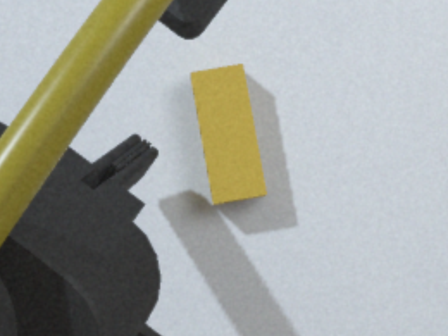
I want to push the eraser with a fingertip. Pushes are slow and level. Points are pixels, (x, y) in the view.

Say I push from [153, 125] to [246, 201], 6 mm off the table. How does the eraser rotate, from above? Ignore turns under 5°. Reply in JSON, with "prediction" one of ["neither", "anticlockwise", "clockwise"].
{"prediction": "anticlockwise"}

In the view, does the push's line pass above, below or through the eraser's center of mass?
Below it

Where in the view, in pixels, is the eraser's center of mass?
[227, 134]

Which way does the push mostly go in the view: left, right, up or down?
right
